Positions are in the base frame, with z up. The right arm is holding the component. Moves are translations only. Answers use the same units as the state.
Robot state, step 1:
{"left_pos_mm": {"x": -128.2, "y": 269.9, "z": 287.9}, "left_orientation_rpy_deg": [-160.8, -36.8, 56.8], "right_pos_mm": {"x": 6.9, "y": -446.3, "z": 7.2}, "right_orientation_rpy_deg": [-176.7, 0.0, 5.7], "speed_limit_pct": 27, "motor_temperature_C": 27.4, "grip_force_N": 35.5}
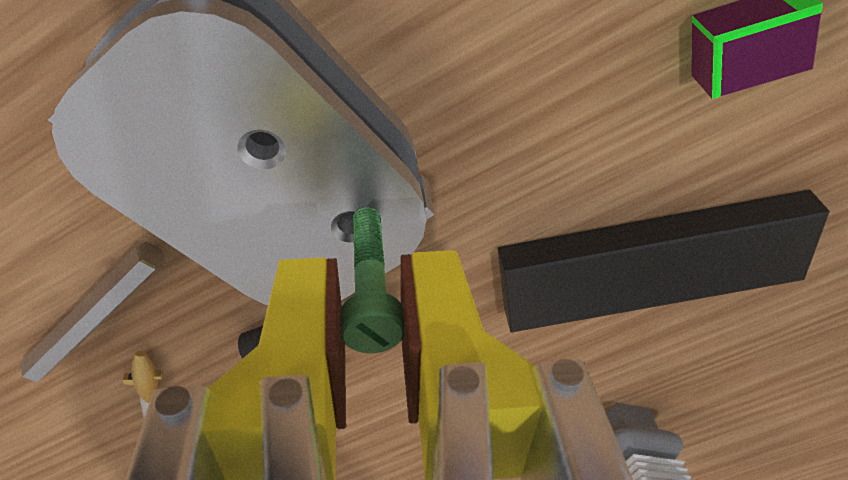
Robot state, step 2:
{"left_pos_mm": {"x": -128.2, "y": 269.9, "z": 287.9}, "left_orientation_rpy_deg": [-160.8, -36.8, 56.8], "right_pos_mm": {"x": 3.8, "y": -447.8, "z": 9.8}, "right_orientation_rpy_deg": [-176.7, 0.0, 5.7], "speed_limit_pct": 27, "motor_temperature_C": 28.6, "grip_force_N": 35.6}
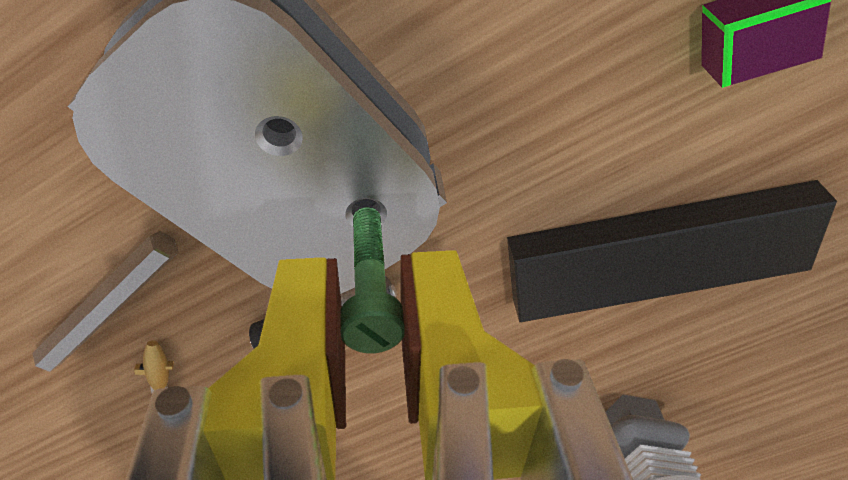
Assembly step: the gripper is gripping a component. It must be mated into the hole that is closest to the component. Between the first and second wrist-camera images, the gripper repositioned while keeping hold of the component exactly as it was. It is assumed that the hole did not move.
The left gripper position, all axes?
{"x": -128.2, "y": 269.9, "z": 287.9}
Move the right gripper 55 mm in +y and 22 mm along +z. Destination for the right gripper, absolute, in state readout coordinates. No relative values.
{"x": 3.8, "y": -392.8, "z": 31.8}
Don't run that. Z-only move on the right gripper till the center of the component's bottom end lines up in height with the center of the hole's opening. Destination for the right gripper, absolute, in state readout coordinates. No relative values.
{"x": 3.8, "y": -447.8, "z": 7.0}
